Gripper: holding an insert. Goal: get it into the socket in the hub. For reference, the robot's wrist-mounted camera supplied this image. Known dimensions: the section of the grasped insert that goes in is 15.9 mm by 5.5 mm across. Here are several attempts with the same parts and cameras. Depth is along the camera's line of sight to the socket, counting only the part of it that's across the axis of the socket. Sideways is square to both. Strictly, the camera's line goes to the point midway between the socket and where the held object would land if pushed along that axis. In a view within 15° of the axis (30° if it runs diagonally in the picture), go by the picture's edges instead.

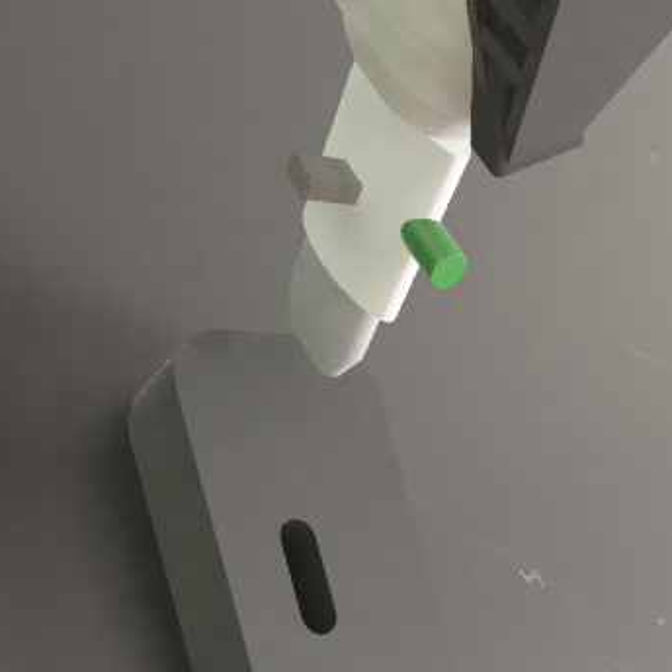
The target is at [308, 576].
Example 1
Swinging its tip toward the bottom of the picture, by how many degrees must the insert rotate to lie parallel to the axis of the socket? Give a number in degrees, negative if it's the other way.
-23

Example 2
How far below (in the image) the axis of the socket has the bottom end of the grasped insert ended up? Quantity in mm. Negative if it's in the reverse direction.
-24.0

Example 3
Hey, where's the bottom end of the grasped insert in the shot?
[315, 346]

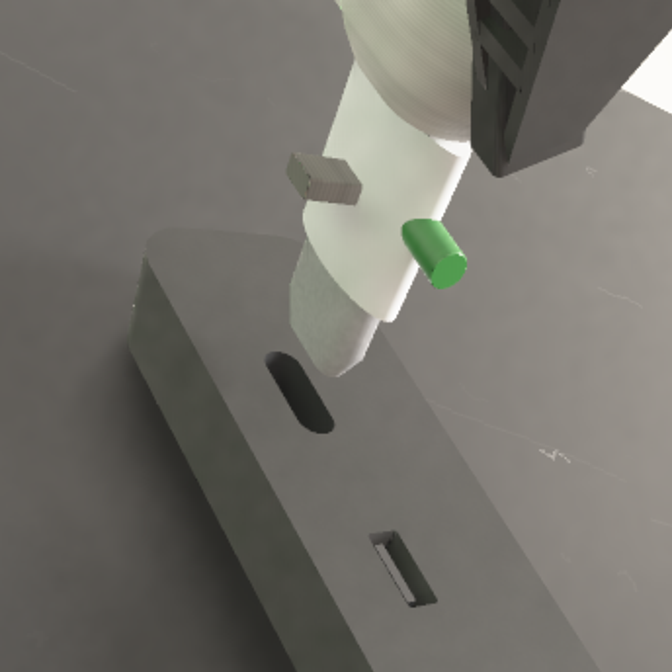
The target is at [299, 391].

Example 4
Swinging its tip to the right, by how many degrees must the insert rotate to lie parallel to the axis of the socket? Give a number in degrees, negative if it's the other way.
0

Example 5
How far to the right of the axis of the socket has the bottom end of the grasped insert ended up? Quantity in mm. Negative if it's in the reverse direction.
-0.1

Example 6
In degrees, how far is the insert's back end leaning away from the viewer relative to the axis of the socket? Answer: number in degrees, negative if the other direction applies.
0

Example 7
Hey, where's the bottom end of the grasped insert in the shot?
[316, 346]

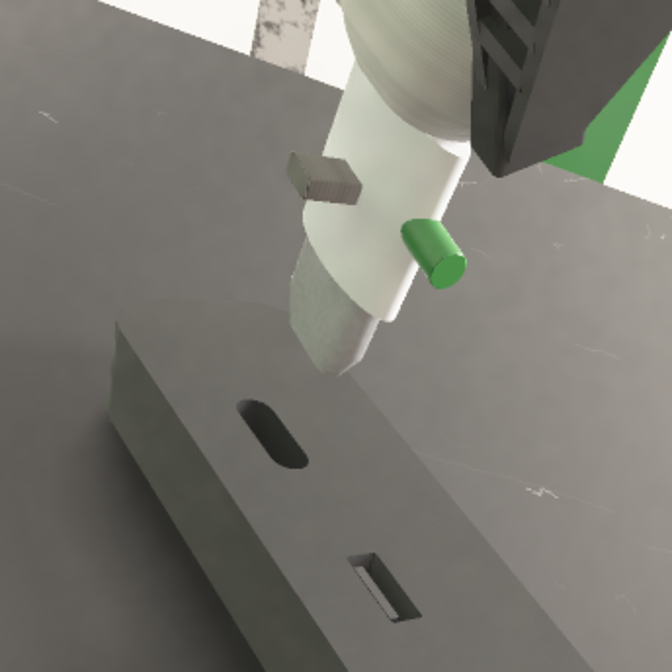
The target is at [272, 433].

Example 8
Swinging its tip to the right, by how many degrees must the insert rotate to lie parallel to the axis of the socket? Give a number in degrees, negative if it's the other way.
+5

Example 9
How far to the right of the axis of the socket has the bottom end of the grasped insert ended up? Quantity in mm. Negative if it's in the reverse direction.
+2.7

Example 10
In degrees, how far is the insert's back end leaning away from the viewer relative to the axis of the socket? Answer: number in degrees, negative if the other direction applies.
-7

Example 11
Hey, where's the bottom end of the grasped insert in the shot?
[315, 346]

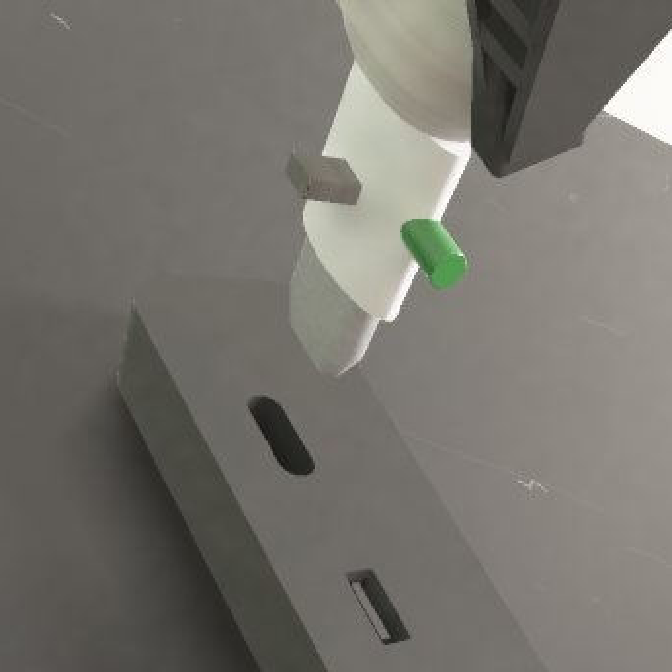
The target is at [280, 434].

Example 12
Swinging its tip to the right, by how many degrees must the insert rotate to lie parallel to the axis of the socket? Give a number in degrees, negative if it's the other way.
0

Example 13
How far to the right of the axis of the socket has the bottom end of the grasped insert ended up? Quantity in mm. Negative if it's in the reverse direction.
0.0

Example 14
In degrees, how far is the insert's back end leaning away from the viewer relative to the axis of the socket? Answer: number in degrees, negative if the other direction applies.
0

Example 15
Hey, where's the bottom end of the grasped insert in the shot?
[315, 346]

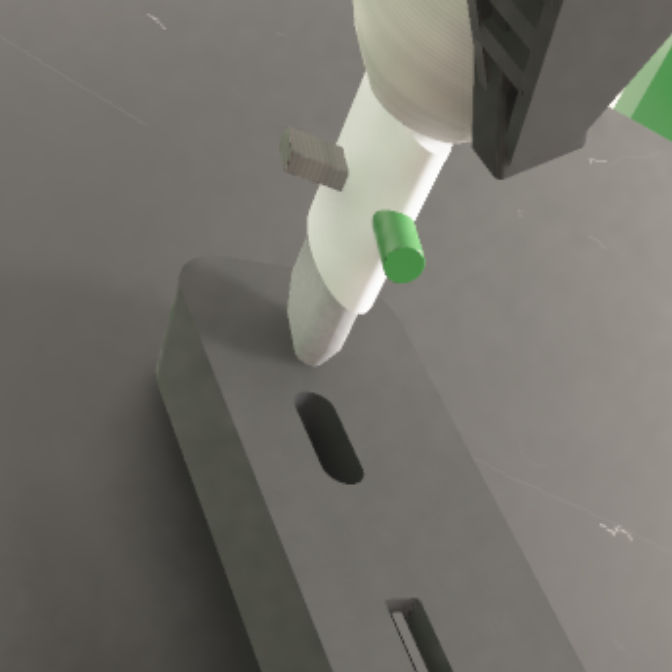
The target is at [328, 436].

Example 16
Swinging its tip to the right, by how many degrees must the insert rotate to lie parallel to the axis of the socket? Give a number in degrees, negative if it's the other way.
+3

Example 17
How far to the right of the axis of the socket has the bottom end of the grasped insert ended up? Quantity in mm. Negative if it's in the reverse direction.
-7.7

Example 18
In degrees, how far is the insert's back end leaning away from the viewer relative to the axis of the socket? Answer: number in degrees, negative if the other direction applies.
-3

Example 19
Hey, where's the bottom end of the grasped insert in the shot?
[304, 335]

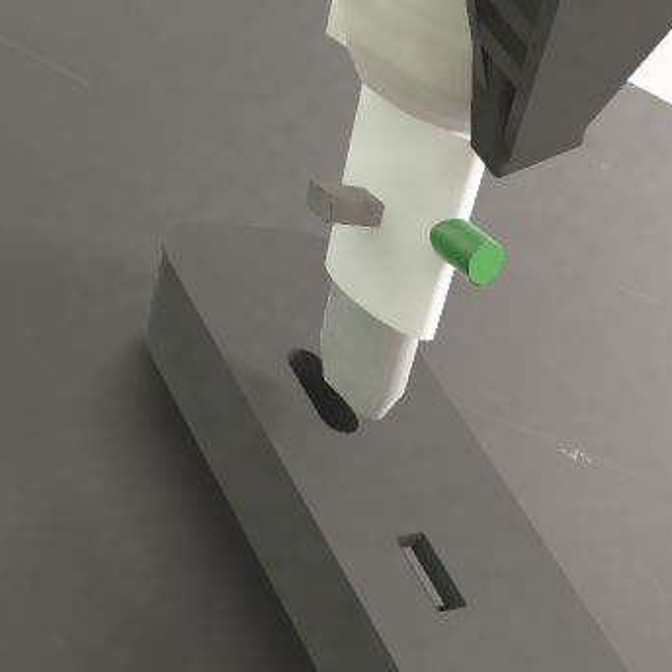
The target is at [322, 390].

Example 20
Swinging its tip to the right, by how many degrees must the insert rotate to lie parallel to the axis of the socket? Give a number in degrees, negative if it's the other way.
-9

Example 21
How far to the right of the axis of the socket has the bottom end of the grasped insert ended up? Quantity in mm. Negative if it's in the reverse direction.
+4.0

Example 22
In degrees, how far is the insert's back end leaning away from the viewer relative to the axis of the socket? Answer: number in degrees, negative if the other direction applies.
+10

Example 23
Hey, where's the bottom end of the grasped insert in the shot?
[353, 395]

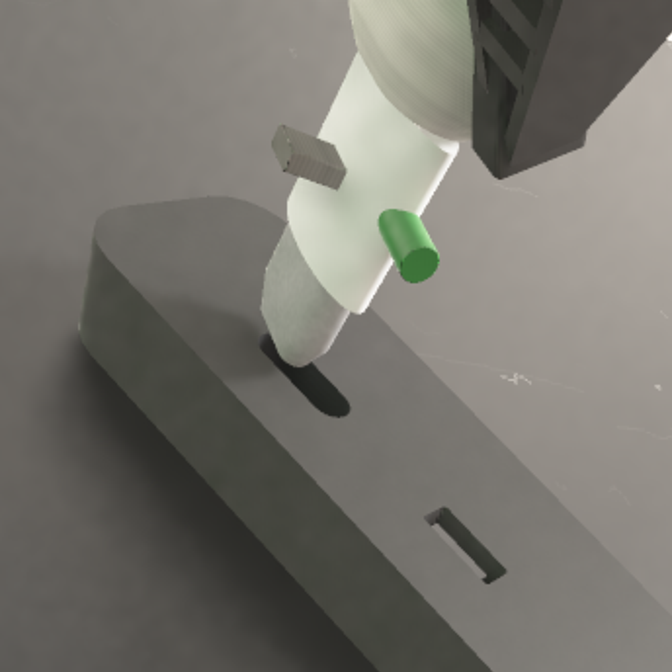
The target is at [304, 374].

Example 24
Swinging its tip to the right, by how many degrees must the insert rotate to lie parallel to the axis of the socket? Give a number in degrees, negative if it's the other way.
+7

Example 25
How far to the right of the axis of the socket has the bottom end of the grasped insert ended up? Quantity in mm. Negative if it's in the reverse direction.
-4.3

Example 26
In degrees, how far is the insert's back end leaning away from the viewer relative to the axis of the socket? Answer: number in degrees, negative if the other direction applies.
+3

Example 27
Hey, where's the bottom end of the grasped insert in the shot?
[283, 335]

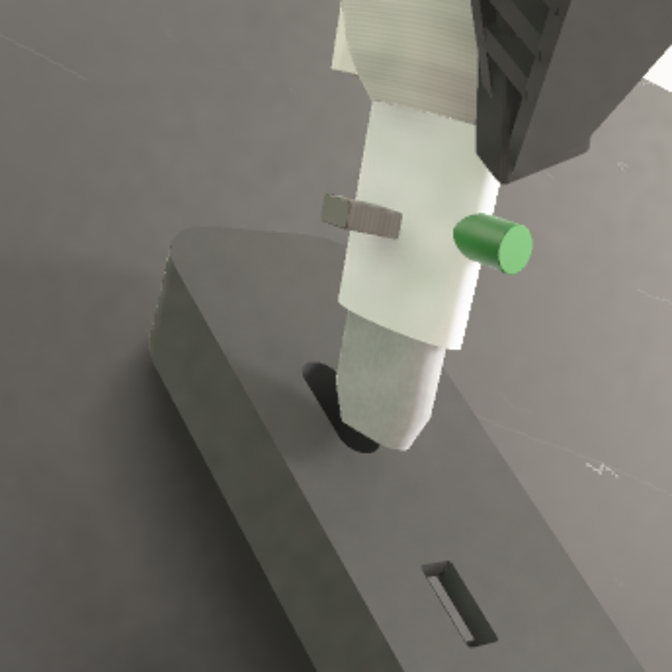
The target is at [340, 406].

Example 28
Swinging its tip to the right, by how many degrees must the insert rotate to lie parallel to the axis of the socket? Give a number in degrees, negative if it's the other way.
-14

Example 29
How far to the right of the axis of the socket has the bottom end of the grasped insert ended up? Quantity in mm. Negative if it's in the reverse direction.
+5.2

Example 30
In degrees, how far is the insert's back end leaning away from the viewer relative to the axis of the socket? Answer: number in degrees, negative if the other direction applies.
+22

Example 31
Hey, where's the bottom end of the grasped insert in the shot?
[374, 433]
